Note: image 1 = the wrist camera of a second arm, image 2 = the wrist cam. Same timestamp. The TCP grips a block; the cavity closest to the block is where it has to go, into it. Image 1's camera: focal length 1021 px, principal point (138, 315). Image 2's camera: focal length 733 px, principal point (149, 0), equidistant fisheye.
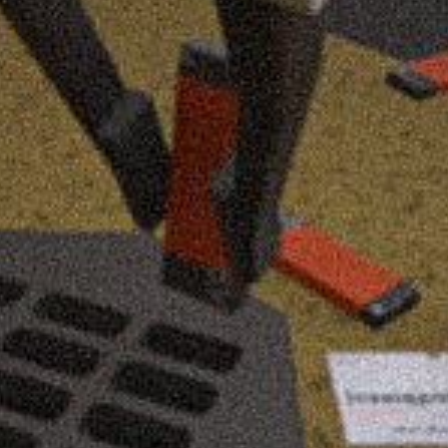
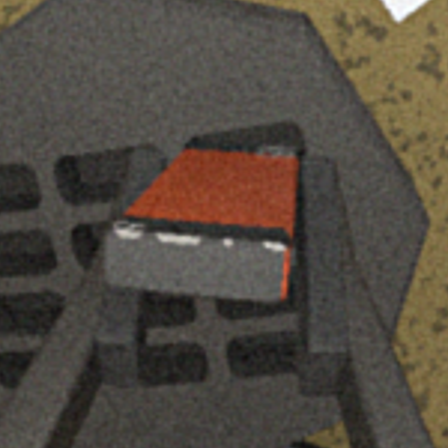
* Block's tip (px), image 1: (202, 294)
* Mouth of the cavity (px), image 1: (190, 346)
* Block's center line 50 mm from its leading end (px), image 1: (220, 122)
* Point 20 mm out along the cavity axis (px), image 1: (193, 289)
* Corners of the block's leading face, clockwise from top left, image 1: (161, 284), (176, 274), (244, 304), (230, 315)
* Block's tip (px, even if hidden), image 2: (243, 161)
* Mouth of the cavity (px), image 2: (245, 155)
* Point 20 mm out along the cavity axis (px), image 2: (237, 181)
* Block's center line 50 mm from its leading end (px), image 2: (212, 228)
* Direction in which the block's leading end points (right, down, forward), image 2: [0.22, 0.01, 0.98]
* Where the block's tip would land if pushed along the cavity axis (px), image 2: (249, 141)
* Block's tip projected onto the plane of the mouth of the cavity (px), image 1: (199, 341)
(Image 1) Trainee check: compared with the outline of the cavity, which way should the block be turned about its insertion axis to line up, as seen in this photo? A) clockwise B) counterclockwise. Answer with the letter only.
B
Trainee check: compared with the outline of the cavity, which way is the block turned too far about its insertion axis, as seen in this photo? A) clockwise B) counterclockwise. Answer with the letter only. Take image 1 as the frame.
A
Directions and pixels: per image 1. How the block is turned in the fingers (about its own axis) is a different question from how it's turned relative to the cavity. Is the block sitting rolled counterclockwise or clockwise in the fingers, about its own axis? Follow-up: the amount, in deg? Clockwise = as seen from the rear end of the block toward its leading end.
0°
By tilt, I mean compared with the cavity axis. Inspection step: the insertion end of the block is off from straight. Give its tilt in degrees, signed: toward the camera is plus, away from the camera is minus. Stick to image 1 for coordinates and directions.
4°
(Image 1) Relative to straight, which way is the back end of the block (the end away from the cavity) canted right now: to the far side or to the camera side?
Far side
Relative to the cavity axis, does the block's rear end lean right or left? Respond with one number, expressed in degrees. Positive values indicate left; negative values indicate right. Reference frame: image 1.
-2
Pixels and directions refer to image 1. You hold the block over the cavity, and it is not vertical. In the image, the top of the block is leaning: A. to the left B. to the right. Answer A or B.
B
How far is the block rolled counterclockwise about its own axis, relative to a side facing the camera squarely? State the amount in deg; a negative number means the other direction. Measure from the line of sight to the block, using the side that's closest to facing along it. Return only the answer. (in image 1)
-31
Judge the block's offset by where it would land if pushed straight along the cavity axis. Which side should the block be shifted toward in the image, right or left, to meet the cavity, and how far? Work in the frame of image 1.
Left, 2.6 mm
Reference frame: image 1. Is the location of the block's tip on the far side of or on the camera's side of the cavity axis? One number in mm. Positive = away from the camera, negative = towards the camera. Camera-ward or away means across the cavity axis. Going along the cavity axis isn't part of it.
2.6
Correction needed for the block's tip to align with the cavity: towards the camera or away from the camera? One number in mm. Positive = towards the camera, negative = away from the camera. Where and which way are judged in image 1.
2.6
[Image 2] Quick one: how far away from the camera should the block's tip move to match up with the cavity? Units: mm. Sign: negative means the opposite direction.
3.7
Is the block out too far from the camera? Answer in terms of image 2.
No
